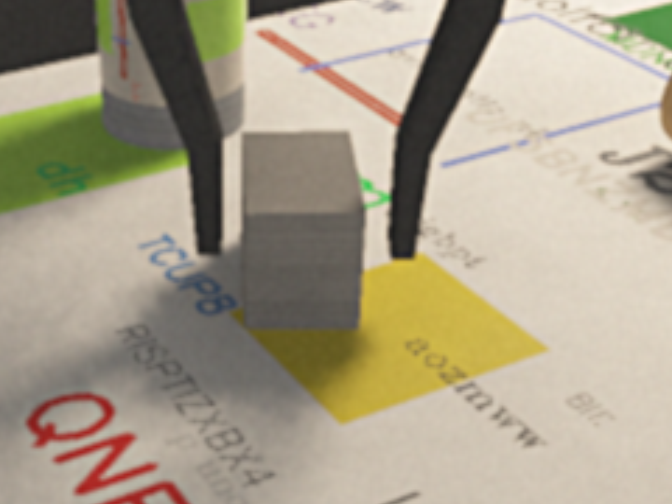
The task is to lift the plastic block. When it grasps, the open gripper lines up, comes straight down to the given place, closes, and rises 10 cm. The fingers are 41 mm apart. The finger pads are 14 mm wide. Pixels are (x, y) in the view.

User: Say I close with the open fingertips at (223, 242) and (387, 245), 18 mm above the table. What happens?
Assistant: It's held firmly, and lifts cleanly.
